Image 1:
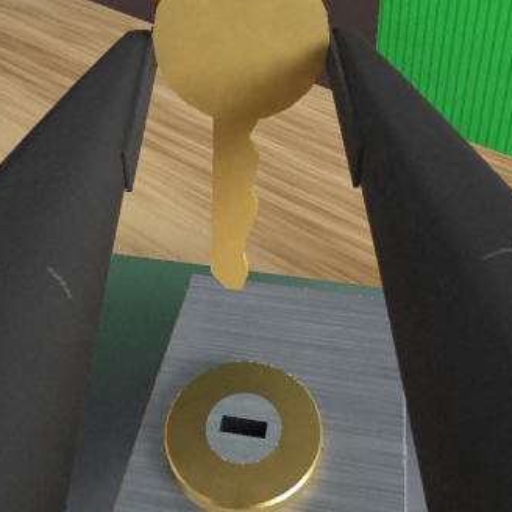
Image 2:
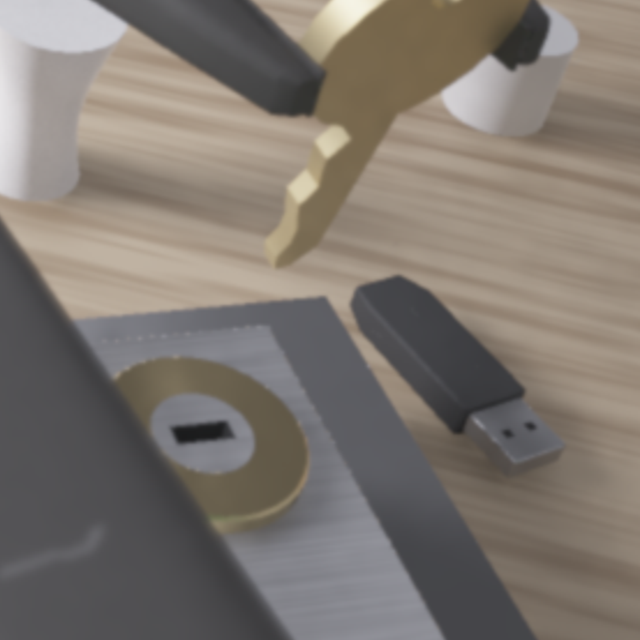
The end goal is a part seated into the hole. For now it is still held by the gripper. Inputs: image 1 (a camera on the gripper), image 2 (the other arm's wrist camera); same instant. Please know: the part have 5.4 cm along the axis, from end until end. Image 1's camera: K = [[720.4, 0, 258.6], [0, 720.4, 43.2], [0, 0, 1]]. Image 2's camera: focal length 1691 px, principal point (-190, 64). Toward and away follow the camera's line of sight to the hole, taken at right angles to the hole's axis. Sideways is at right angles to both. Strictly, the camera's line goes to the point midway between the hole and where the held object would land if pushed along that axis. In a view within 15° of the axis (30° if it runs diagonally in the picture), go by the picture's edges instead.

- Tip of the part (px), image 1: (234, 284)
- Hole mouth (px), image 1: (243, 426)
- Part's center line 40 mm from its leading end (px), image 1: (241, 45)
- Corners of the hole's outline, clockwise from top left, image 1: (222, 415), (268, 422), (265, 439), (218, 431)
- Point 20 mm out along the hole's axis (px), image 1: (242, 350)
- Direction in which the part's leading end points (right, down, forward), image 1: [-0.03, 0.97, 0.25]
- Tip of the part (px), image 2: (277, 259)
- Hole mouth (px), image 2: (202, 432)
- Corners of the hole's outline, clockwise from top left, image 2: (168, 426), (227, 420), (236, 438), (177, 445)
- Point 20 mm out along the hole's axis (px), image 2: (236, 326)
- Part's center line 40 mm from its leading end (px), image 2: (404, 42)
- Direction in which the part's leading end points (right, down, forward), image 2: [-0.12, 0.65, 0.75]
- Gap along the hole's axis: 33.1 mm
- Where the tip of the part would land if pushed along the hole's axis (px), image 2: (218, 441)
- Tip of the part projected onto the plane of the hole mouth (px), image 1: (236, 417)

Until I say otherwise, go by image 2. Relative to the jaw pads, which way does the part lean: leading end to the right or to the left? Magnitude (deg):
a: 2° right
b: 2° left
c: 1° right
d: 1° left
a

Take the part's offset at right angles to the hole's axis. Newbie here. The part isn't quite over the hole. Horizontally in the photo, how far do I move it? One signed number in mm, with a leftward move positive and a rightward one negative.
+2.2 mm

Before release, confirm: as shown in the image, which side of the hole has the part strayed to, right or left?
Right

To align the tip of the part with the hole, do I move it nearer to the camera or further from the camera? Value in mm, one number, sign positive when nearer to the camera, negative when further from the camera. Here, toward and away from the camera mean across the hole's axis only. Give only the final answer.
-0.5

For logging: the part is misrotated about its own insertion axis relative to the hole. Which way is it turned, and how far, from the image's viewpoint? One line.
counterclockwise 11 degrees

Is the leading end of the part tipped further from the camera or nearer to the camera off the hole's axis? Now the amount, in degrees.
Further, 10°

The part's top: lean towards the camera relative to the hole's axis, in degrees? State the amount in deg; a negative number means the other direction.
10

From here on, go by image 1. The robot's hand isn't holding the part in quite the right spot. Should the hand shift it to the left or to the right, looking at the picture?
It should shift it to the right.

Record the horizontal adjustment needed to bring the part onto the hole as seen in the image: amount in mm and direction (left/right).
1.2 mm right

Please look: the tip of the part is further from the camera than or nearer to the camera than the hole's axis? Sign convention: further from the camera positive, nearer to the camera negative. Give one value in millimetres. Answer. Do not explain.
1.9
